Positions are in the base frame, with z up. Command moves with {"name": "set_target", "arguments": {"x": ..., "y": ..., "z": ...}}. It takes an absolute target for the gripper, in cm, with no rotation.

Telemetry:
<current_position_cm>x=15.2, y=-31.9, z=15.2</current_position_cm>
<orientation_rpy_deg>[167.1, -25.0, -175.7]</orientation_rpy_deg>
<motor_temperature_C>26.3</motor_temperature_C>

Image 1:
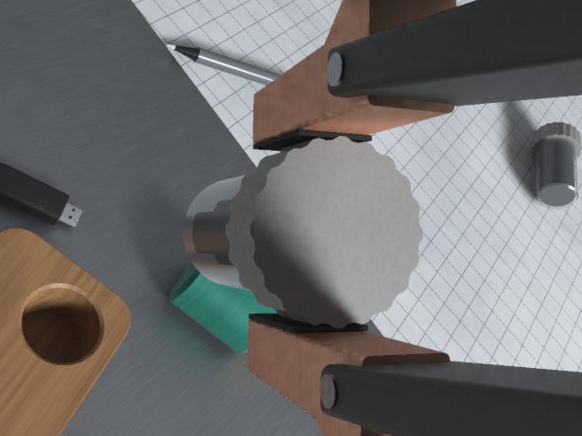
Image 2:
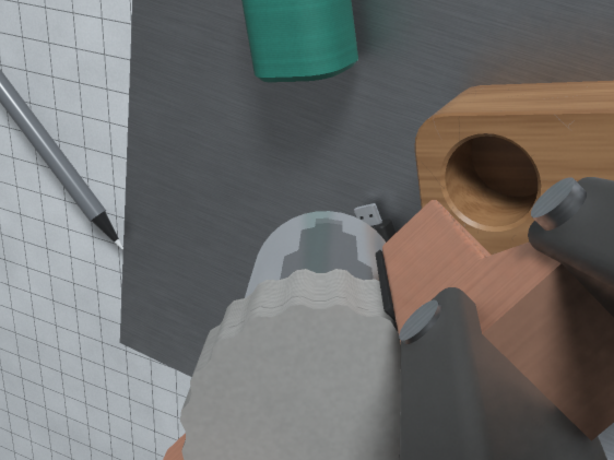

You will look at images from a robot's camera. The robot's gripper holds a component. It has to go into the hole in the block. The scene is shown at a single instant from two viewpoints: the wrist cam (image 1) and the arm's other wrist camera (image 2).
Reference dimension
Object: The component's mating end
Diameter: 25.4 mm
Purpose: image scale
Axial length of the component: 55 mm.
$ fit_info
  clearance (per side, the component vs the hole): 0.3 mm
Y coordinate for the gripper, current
-31.9

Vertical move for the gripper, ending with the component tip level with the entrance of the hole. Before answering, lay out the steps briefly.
Now at x=15.2, y=-31.9, z=15.2
Move by x=0.0, y=0.0, z=-9.1
x: 15.2 + 0.0 = 15.2
y: -31.9 + 0.0 = -31.9
z: 15.2 - 9.1 = 6.1
Answer: {"name": "set_target", "arguments": {"x": 15.2, "y": -31.9, "z": 6.1}}

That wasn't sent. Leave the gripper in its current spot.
{"name": "set_target", "arguments": {"x": 15.2, "y": -31.9, "z": 15.2}}
